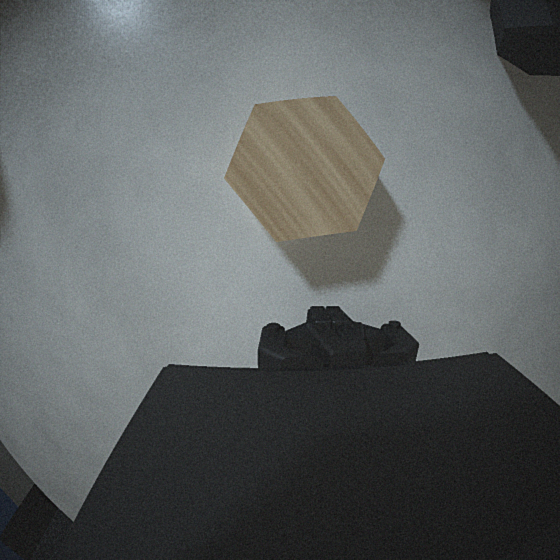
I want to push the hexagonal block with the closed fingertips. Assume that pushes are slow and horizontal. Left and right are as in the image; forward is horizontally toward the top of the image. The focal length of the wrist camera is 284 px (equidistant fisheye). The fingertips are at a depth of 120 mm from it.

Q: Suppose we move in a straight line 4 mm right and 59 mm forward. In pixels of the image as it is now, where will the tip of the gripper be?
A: (339, 190)

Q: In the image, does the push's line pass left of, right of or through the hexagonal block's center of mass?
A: Right of it

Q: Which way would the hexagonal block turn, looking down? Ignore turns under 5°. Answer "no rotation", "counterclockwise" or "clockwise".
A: counterclockwise

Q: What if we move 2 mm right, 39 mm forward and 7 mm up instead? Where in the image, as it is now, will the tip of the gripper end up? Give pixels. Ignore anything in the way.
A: (334, 244)
